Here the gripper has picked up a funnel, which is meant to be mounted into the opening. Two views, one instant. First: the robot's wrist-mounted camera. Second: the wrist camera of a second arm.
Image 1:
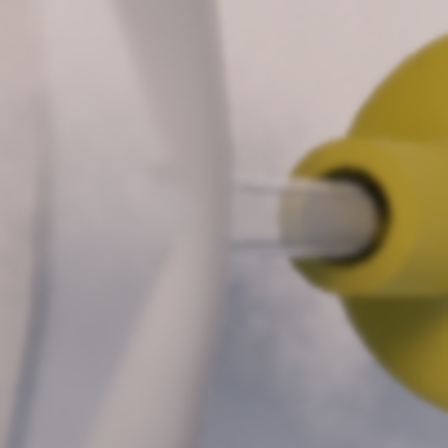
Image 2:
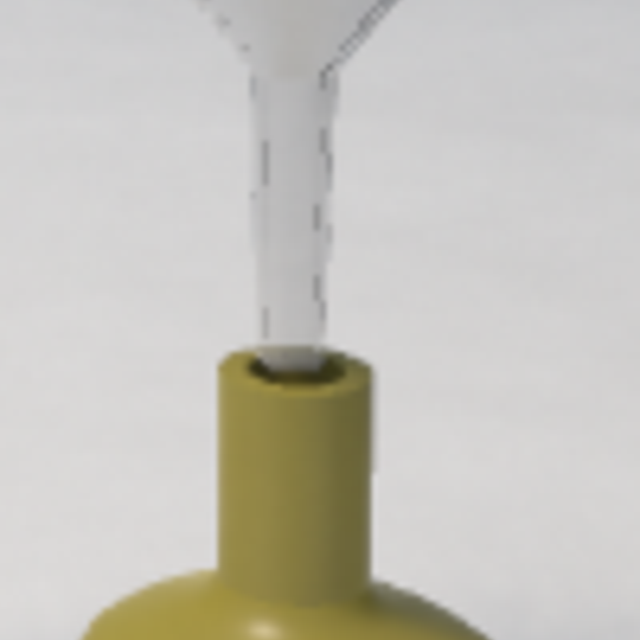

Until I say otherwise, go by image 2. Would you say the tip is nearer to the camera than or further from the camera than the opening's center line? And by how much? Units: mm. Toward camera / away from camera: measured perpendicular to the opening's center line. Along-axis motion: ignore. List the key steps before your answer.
Image 2: tip at [289, 358], opening at [295, 369]
Image 1: tip at [345, 219], opening at [345, 216]
Let g be the gap along the axis, d the offset away from image 2's camera, and s the offset to the right in image 2
s ≈ -0.5 mm
In image 2 it looks 0.8 mm out along the axis: 0.94 g + 0.33 d = 0.8
In image 1 it looks 0.2 mm across the axis (down is positive): 1.0 d - 0.02 s = 0.2
Solving: g = 0.8 mm, d = 0.2 mm
Answer: Further, 0.2 mm

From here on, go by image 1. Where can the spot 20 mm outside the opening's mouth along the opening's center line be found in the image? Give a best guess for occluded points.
[183, 211]

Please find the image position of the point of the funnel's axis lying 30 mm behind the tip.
[83, 212]

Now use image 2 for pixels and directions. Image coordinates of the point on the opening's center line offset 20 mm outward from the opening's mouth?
[299, 116]

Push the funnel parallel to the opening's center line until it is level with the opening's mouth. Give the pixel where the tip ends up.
[289, 368]

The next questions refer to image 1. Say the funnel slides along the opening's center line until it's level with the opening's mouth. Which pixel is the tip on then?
[351, 219]
